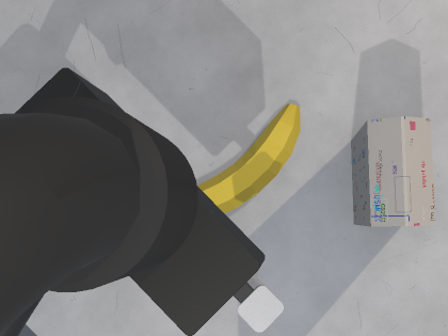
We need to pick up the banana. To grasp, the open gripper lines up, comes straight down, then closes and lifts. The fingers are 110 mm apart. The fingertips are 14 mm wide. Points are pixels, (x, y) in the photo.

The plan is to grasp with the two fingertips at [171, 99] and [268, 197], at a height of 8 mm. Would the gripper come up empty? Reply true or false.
false
